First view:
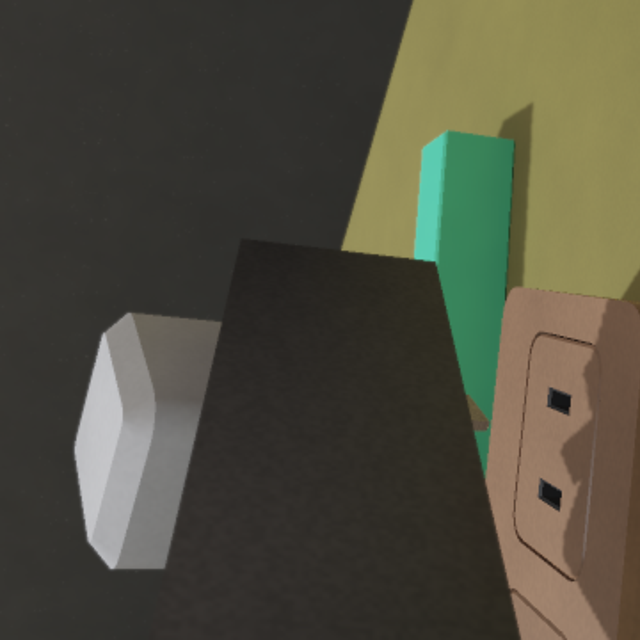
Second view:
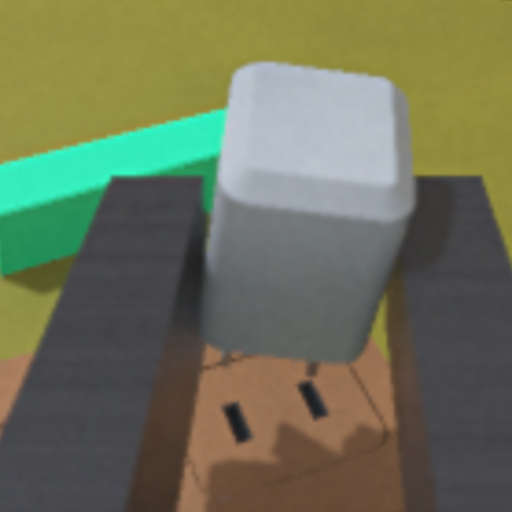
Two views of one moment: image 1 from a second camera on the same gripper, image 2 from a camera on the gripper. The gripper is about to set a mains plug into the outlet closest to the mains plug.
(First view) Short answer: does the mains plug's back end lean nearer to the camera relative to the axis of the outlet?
yes
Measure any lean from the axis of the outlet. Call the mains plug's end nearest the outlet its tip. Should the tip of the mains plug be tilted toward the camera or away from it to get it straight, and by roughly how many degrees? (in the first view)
Toward the camera, 13°
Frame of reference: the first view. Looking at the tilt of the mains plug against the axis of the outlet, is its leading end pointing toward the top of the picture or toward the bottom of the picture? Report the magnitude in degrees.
up, 2°
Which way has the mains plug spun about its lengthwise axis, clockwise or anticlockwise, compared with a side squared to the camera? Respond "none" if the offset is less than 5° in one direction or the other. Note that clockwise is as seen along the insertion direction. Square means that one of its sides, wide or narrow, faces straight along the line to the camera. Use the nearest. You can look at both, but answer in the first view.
clockwise
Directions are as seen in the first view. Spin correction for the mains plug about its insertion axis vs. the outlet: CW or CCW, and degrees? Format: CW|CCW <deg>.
CCW 24
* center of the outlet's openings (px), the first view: [554, 447]
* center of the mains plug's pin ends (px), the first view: [464, 452]
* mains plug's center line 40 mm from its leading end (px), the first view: [179, 437]
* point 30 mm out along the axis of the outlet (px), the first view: [343, 427]
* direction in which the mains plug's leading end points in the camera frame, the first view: [0.90, 0.16, 0.39]
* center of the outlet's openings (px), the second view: [275, 410]
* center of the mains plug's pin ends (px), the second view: [269, 354]
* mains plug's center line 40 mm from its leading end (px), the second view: [310, 175]
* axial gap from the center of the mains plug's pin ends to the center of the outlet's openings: 12.9 mm
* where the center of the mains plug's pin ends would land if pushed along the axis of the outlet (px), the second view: [265, 414]
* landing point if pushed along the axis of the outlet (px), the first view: [553, 460]
